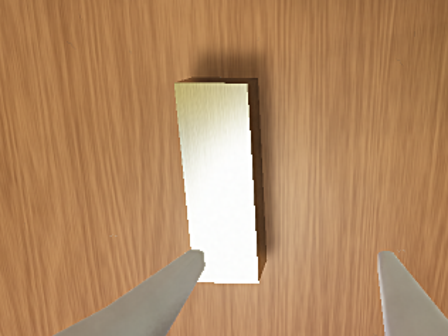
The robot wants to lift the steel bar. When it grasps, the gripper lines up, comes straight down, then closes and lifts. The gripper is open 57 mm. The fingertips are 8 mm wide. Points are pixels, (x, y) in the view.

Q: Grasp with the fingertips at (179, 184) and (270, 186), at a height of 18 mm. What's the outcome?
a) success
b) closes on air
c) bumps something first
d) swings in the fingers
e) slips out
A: a
